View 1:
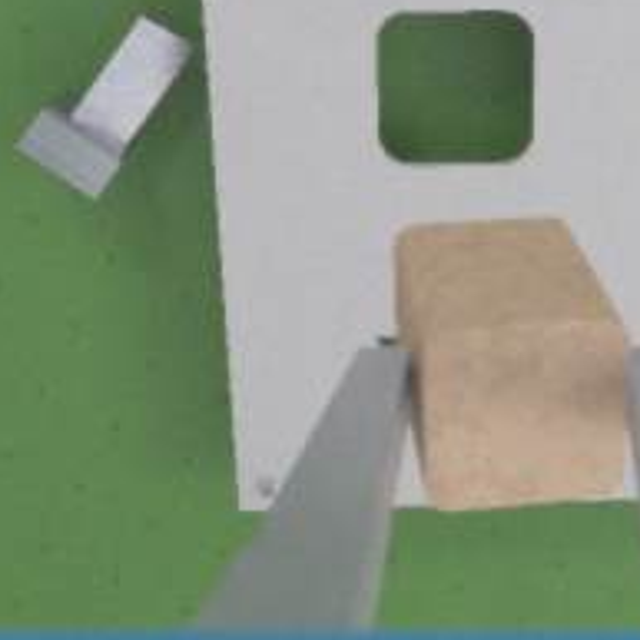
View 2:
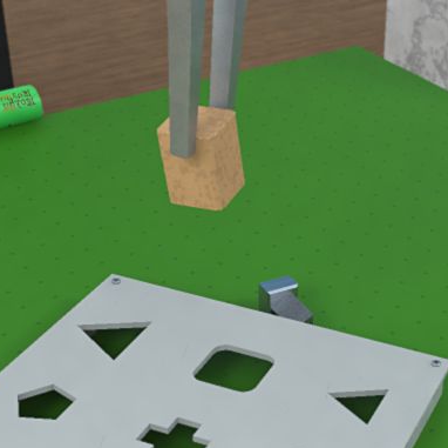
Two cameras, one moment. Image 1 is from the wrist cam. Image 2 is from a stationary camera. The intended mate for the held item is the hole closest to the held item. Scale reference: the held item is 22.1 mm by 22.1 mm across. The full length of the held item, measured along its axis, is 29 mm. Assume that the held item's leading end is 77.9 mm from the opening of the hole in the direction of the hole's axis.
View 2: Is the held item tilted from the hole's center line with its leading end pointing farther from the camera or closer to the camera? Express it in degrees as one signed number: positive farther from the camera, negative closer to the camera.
3
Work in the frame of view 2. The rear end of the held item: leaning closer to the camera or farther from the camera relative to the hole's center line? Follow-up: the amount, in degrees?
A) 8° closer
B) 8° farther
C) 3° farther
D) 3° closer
D
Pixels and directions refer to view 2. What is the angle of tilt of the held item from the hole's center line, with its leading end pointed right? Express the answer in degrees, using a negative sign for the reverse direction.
6
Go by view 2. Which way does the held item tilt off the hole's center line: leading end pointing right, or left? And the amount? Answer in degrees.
right, 6°
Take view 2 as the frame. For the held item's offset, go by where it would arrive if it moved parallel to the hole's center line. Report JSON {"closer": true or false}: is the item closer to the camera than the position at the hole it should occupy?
{"closer": false}
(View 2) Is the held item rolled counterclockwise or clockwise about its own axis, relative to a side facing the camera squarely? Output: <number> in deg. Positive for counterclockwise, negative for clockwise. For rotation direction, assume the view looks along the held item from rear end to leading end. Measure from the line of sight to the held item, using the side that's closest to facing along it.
-31
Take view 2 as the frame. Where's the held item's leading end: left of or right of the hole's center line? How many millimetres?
left, 8.2 mm
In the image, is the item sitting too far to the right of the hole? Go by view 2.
No
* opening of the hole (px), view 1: [456, 90]
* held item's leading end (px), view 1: [483, 301]
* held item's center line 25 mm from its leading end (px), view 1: [520, 399]
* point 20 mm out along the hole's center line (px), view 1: [461, 118]
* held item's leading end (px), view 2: [207, 191]
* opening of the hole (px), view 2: [234, 367]
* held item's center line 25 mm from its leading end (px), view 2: [197, 131]
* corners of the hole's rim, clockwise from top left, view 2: [219, 342], [278, 358], [250, 394], [187, 377]
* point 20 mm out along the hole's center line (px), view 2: [233, 327]
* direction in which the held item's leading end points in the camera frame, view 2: [0.04, 0.77, 0.63]
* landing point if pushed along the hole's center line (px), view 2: [213, 362]
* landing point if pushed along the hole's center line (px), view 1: [457, 140]
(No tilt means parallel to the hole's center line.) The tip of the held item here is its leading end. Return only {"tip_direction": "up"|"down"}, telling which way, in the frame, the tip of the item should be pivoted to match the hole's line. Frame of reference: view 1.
{"tip_direction": "down"}
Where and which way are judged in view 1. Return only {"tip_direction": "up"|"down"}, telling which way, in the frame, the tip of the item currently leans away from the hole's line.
{"tip_direction": "up"}
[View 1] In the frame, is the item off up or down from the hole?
down
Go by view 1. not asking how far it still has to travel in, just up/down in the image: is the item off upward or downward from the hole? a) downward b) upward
a
